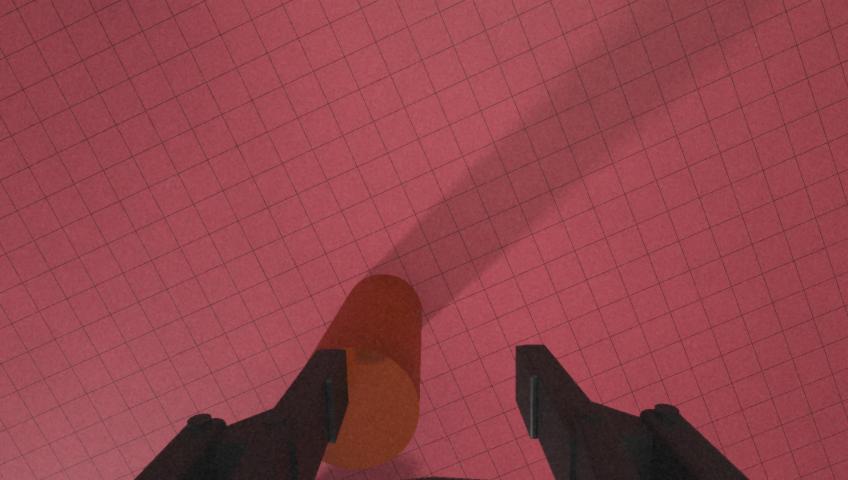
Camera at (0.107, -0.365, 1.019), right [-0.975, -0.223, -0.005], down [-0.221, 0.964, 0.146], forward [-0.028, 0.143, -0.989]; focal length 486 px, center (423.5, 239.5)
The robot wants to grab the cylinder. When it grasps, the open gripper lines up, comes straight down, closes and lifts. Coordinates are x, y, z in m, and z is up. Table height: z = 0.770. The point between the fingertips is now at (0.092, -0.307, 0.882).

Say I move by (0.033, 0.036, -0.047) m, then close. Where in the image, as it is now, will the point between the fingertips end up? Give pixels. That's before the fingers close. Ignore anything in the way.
(330, 391)

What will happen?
A finger hits the cylinder on the way in.

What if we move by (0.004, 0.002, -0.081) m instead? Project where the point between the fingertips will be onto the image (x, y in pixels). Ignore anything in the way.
(419, 303)

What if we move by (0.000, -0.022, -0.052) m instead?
(442, 268)

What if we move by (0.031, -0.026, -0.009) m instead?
(351, 262)

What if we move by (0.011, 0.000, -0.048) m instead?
(401, 317)

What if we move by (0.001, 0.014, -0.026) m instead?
(419, 380)

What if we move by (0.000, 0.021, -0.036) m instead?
(417, 386)

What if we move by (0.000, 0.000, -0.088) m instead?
(429, 296)

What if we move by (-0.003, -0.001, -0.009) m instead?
(440, 360)
